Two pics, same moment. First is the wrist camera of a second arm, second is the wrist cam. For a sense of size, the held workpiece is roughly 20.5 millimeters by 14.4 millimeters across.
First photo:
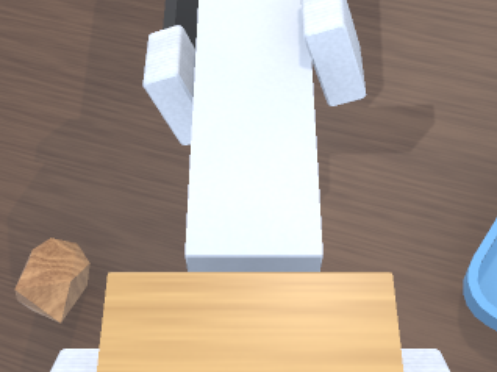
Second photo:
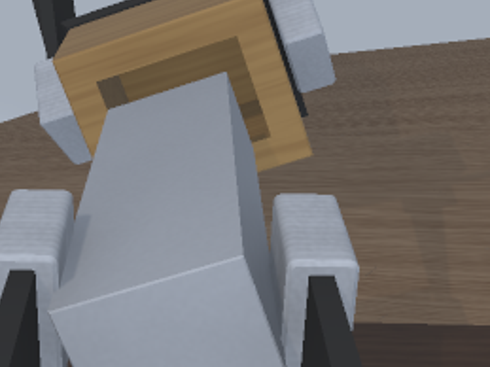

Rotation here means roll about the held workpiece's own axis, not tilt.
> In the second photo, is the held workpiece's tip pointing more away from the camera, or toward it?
Away
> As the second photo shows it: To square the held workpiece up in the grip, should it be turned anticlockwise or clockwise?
Clockwise
